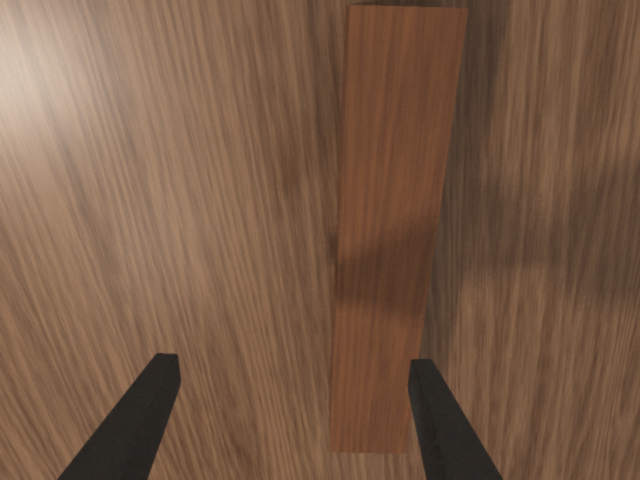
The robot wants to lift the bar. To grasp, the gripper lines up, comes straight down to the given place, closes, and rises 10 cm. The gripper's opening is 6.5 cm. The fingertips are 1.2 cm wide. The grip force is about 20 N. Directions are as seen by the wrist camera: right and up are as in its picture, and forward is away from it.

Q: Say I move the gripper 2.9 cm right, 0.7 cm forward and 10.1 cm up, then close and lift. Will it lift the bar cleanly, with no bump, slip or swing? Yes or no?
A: Yes

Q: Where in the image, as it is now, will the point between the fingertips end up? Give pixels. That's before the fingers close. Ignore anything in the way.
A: (394, 26)
